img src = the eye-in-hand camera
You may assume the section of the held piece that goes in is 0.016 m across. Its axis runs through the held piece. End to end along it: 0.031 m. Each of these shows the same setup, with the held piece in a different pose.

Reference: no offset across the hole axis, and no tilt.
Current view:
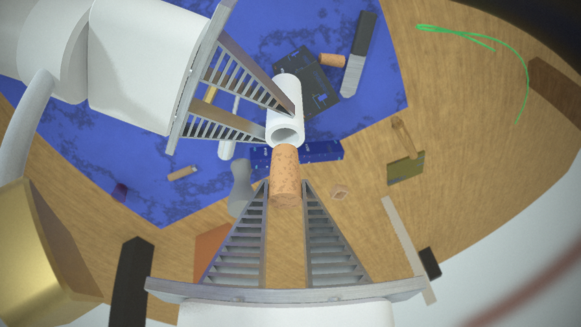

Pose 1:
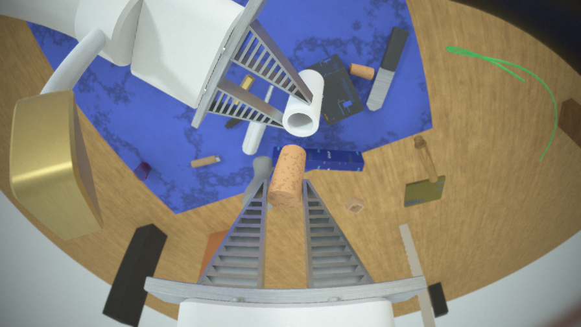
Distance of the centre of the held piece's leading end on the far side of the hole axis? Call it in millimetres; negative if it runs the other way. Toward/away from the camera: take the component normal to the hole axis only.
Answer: 0.2

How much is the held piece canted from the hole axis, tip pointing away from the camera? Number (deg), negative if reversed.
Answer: 0

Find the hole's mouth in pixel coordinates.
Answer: (300, 123)

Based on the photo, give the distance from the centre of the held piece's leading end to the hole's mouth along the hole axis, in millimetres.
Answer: 26.3

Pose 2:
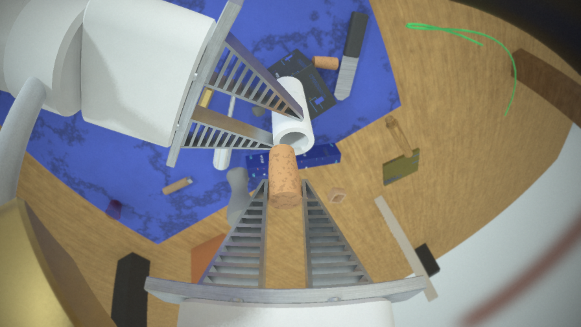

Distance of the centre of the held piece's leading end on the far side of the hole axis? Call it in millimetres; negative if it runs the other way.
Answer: 2.4

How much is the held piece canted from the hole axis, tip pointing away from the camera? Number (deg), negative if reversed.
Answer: 1

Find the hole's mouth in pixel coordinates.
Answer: (293, 142)

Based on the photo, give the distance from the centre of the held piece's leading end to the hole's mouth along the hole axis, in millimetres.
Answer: 4.6

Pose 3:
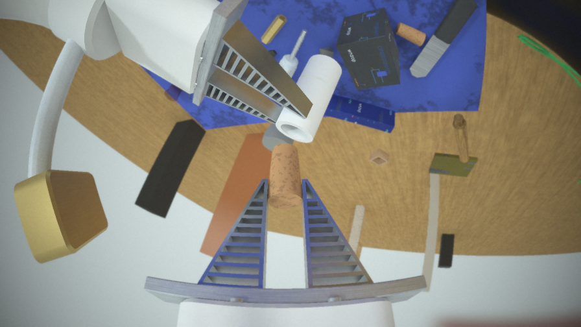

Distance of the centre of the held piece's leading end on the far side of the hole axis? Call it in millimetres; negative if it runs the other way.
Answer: 0.1

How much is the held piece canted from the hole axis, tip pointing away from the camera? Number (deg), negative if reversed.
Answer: 26

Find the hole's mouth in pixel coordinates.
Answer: (293, 132)

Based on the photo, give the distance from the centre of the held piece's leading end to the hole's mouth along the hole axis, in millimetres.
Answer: 12.8

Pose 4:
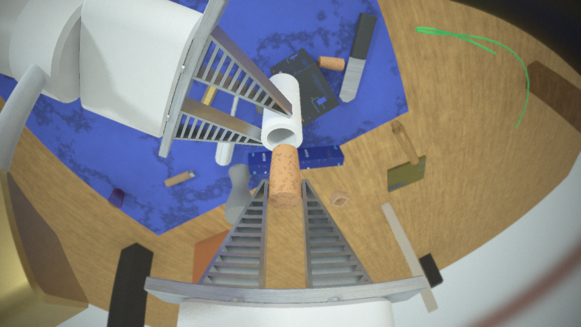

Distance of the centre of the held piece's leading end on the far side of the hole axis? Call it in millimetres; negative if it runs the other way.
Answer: 5.1

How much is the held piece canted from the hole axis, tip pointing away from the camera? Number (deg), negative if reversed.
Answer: 0

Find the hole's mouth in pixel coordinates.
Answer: (281, 139)

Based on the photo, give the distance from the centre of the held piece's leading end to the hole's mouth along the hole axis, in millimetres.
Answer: 5.5
